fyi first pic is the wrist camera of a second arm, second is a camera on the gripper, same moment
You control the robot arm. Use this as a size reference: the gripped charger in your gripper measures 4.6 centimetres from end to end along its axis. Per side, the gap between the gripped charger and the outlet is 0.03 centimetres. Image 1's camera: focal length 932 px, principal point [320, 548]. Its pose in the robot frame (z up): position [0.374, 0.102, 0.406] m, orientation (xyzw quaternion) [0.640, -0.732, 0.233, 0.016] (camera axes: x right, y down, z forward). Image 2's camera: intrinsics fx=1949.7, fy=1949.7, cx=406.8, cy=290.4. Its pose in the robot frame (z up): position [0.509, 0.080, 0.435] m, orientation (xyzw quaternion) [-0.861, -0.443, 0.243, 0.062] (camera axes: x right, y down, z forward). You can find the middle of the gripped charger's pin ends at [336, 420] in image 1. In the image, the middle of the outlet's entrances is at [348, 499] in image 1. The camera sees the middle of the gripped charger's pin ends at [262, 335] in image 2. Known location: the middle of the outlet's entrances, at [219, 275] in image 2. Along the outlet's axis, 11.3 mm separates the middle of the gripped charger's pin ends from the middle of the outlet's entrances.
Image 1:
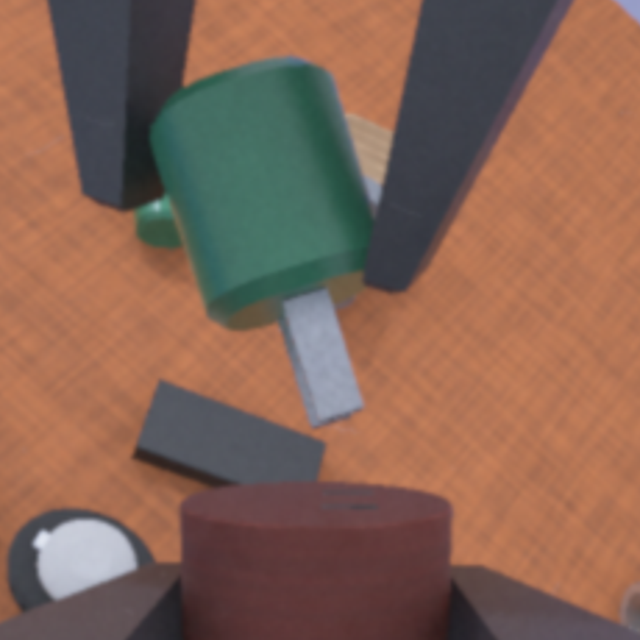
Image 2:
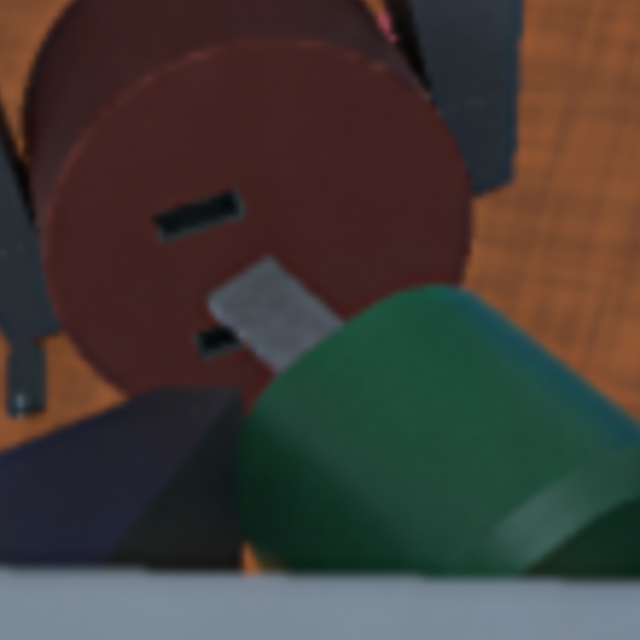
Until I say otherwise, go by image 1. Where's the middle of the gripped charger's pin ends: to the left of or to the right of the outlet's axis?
left

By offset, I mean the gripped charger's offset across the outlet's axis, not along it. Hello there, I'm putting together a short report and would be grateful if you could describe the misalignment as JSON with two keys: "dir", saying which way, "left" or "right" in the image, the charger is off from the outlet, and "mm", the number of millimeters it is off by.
{"dir": "left", "mm": 1.9}

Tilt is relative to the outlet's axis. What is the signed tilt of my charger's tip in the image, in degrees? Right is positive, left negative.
18.1°

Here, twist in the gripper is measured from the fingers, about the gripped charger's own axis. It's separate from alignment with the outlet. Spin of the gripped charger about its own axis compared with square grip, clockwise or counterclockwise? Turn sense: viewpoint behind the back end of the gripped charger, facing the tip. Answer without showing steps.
counterclockwise

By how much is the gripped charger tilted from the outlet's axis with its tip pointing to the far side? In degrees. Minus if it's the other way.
-7.0

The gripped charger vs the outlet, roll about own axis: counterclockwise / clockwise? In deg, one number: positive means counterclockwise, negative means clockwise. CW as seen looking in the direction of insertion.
7.1

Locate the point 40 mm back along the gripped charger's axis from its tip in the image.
[250, 145]

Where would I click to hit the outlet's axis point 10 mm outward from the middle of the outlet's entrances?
[349, 430]

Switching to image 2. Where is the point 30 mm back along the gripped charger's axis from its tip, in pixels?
[462, 522]

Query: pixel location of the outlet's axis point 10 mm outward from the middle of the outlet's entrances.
[237, 330]

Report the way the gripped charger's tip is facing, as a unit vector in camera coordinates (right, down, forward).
[-0.54, -0.45, 0.71]

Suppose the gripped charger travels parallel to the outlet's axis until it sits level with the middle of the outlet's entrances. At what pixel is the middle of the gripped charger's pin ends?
[240, 273]

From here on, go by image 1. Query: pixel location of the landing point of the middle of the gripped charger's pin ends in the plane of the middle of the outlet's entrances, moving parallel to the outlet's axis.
[335, 498]
